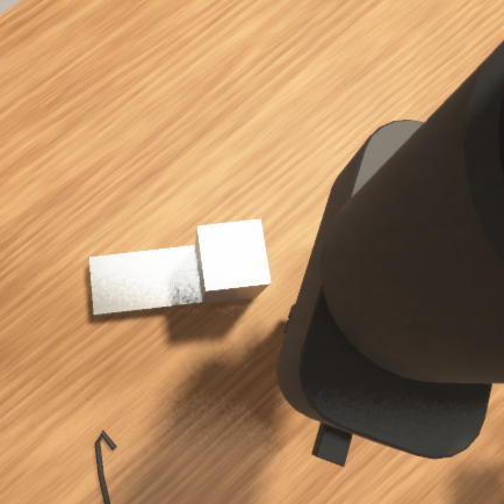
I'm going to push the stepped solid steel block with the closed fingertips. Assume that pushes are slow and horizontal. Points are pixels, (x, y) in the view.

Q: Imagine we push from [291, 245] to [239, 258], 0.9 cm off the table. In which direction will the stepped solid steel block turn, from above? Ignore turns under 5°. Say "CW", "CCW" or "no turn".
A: no turn
